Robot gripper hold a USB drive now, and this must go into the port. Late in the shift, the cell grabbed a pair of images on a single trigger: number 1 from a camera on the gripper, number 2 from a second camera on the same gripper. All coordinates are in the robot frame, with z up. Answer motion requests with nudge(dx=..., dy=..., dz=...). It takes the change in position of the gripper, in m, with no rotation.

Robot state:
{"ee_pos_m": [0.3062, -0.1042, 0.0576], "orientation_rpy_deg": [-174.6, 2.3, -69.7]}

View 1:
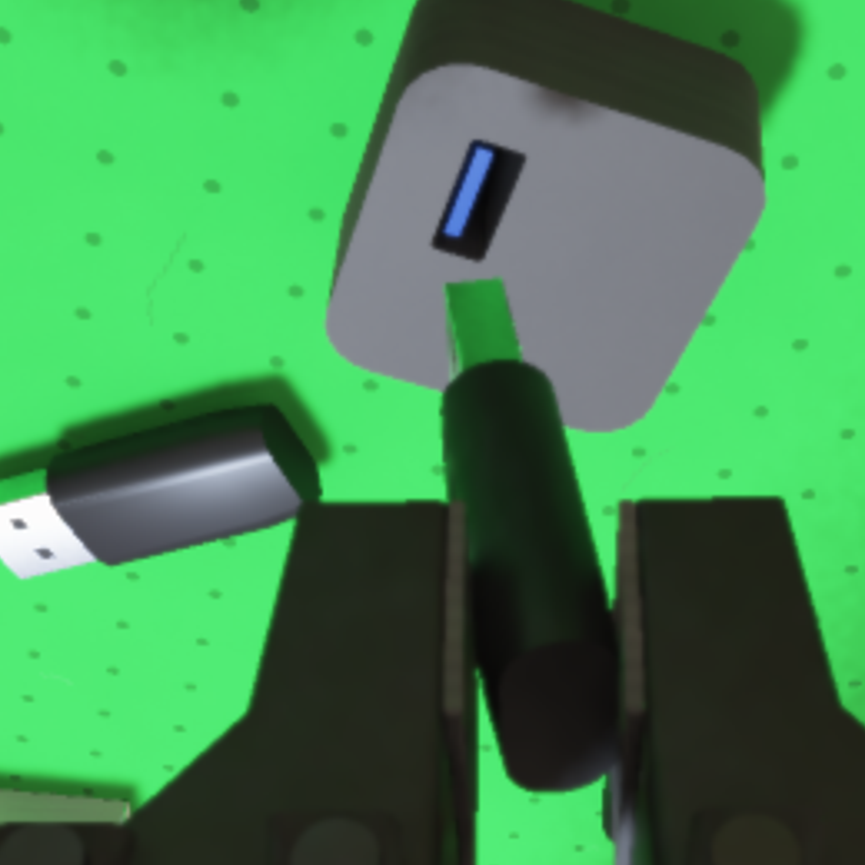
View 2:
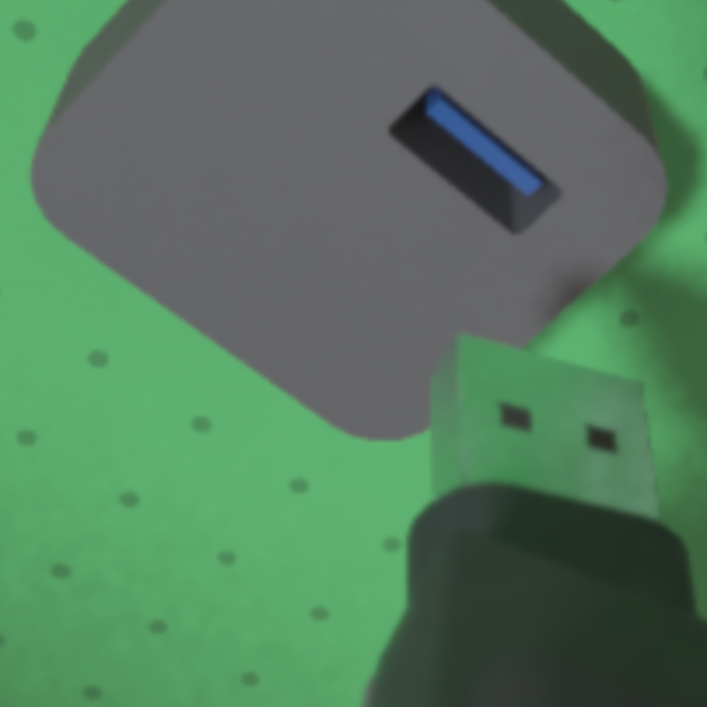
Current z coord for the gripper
0.0576
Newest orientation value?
[-174.6, 2.3, -69.7]
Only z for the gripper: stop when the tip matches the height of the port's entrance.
nudge(dx=0.0000, dy=0.0000, dz=-0.0226)
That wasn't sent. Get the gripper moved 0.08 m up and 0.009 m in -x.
nudge(dx=-0.0090, dy=0.0000, dz=0.0800)
